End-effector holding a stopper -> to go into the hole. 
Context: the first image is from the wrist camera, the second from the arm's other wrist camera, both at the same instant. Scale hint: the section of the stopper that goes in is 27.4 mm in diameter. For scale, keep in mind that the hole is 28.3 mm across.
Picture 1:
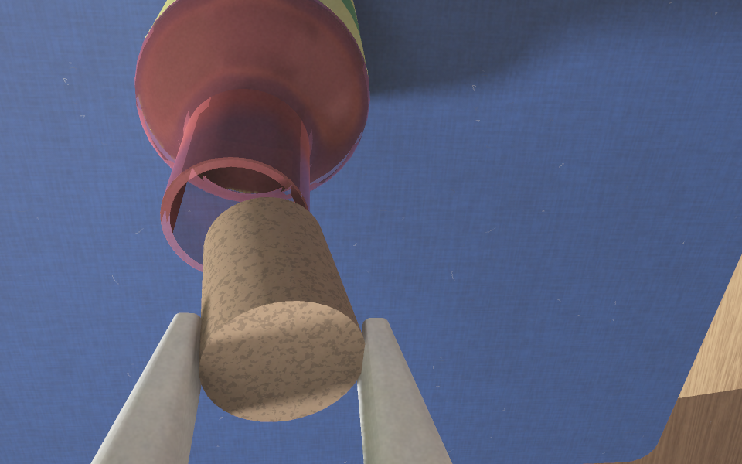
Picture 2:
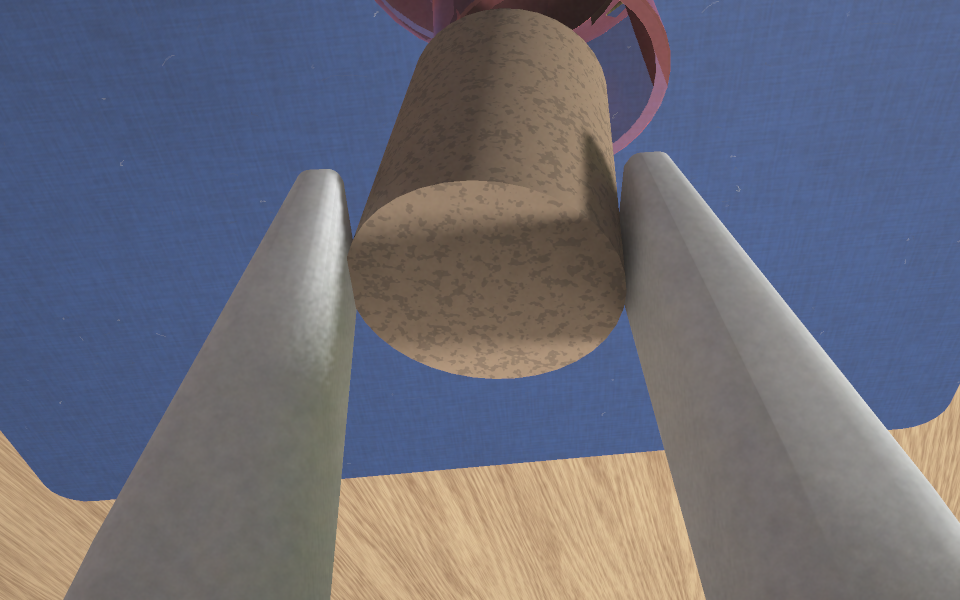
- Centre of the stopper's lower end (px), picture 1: (264, 247)
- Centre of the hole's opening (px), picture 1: (236, 223)
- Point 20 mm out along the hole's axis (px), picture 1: (227, 280)
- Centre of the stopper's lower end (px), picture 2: (508, 99)
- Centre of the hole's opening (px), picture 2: (553, 82)
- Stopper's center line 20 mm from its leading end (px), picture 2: (496, 197)
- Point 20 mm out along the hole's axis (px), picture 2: (571, 172)
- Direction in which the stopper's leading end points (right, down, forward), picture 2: [0.09, -0.72, 0.69]
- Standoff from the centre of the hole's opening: 6.2 mm
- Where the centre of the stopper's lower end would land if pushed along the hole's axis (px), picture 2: (505, 73)
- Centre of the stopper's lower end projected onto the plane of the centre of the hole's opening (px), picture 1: (266, 231)

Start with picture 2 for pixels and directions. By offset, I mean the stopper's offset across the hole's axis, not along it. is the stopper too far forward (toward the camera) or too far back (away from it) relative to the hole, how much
too far forward, 2.9 mm

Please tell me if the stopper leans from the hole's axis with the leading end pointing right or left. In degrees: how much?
8° right

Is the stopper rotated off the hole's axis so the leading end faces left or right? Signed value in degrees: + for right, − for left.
8
